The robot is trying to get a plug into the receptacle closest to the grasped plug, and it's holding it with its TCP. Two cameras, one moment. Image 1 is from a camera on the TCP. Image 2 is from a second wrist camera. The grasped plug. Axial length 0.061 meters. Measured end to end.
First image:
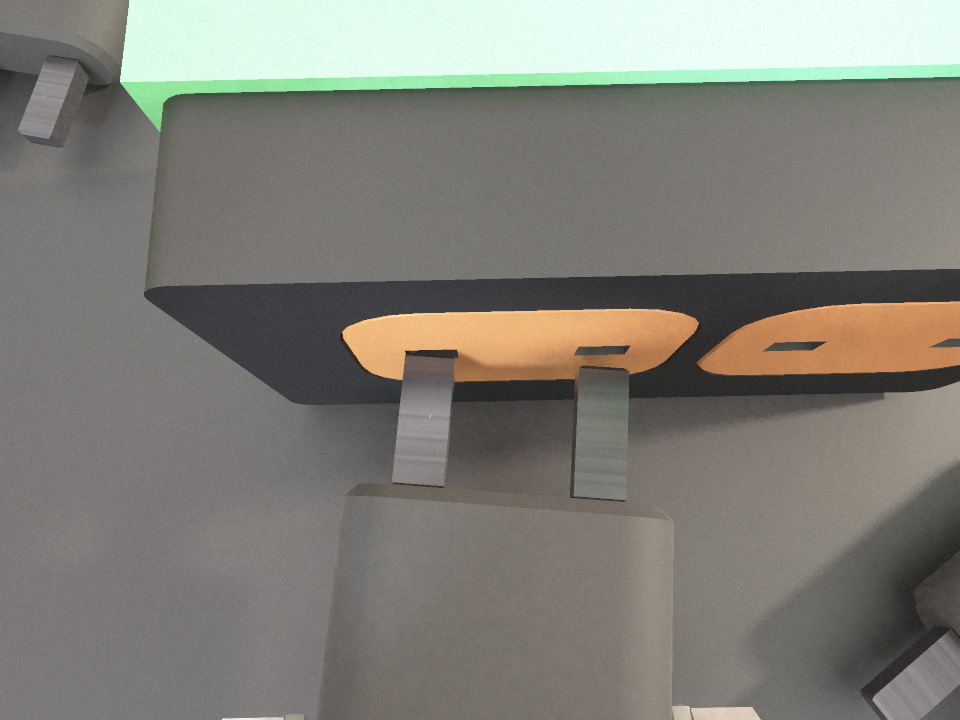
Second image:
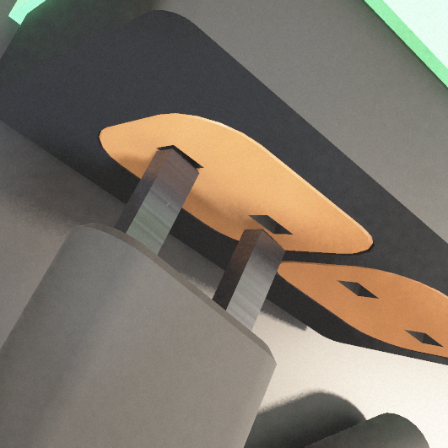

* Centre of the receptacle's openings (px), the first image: [516, 352]
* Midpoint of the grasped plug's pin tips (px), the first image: [516, 363]
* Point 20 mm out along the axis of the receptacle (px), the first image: [522, 510]
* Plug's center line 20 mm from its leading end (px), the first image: [506, 522]
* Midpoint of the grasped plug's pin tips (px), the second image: [224, 200]
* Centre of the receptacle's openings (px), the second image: [227, 192]
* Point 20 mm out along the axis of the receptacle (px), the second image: [183, 306]
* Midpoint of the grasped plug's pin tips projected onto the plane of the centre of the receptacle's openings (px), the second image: [227, 192]
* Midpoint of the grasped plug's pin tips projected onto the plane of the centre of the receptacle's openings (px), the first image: [516, 352]
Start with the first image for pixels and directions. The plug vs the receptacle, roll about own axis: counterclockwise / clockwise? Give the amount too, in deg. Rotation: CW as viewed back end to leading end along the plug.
0 degrees
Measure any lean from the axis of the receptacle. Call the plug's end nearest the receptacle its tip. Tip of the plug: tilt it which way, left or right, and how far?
6° to the left
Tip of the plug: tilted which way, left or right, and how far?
6° to the right
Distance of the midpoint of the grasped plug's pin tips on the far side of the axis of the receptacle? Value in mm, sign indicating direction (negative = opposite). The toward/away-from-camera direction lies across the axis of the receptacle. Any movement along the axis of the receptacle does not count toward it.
-0.1
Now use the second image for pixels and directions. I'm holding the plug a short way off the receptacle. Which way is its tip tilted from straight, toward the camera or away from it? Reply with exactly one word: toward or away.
away
